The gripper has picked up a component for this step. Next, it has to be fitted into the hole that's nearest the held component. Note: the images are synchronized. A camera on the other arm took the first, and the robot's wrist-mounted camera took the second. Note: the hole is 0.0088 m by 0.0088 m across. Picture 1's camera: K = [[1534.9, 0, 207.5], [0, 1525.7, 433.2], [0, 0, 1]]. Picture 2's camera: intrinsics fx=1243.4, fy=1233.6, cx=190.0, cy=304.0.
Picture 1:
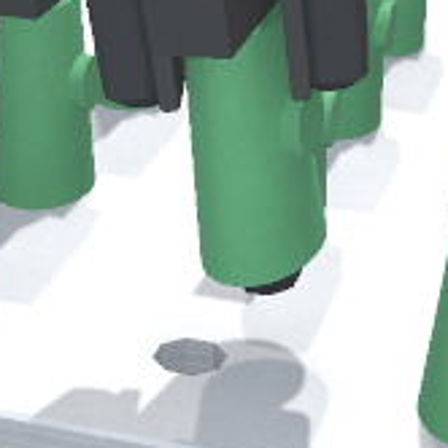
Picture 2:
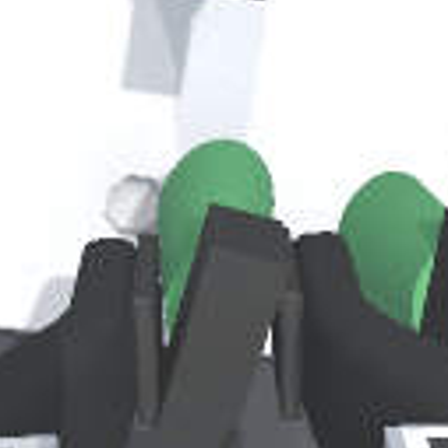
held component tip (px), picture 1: x=268, y=278
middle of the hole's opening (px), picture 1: x=189, y=356
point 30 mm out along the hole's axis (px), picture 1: x=196, y=134
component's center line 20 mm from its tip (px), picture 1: x=250, y=134
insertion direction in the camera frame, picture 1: [-0.03, 0.84, 0.55]
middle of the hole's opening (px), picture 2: x=137, y=206
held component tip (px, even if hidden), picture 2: x=214, y=198
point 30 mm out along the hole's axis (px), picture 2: x=164, y=263
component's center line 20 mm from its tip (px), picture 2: x=216, y=253
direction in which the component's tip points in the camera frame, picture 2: [0.01, -0.40, 0.91]
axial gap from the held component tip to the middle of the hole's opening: 10.4 mm
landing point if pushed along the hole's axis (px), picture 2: x=202, y=182
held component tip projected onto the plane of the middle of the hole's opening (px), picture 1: x=264, y=350

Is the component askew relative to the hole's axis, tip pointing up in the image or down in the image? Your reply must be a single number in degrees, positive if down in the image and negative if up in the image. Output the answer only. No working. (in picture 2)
-6

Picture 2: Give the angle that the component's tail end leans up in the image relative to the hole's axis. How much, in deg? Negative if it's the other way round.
-6

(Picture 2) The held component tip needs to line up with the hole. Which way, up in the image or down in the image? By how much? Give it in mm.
3.2 mm down

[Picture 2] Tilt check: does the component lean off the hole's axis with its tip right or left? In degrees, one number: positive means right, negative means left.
+9

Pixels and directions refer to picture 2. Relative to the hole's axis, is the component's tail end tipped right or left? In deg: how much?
9° left

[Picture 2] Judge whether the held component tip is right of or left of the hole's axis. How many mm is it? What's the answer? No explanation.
9.2 mm right

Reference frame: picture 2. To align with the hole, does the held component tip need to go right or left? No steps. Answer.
left

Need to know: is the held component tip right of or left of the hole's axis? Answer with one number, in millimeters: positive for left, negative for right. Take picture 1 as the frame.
-9.5

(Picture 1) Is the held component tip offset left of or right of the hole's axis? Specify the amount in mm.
9.5 mm right
